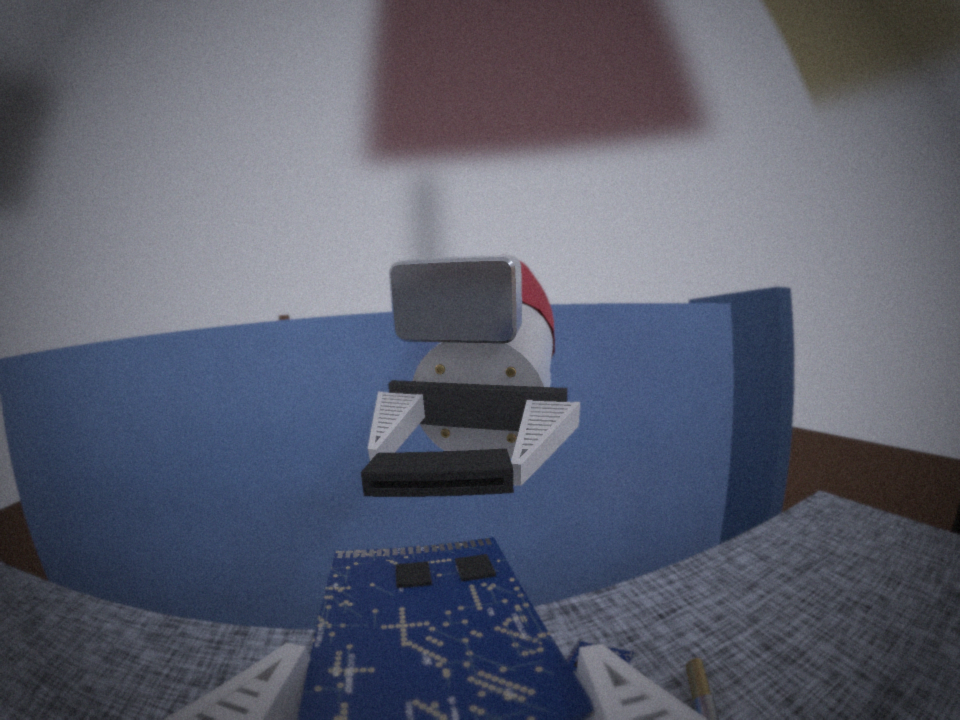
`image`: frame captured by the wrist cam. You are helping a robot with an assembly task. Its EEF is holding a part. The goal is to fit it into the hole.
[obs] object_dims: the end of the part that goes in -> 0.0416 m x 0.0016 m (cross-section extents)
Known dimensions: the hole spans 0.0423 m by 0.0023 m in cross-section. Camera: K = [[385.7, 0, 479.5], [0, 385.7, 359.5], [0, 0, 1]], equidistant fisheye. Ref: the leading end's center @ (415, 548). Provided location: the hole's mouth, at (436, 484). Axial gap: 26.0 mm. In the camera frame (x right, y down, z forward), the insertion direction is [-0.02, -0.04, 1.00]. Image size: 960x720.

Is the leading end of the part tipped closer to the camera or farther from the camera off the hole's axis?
Farther
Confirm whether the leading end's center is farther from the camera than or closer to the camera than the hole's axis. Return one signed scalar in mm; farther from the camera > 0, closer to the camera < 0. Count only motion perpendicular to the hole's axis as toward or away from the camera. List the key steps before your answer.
Leading end at (415, 548), hole at (436, 484)
Gap along the axis ≈ 26.0 mm
Pushed straight in, it lands at (426, 508)
Its miss has a component of 25.7 px farther from the camera
Scale that way ≈ 2.84 px/mm
Offset = 25.7 / 2.84 = 9.0 mm
Final answer: 9.0
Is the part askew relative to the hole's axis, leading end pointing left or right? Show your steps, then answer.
Leading end at (415, 548)
50 mm back along its center line: (438, 697)
If it were straight, that would be at (374, 699)
The difference has a component of 61.3 px right
At about 6.75 px/mm, that's 61.3 / 6.75 = 9.1 mm
Its rear end leans asin(9.1 / 50) = 10° that way, so its leading end points left
Final answer: Left
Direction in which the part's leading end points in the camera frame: [-0.21, -0.03, 0.98]
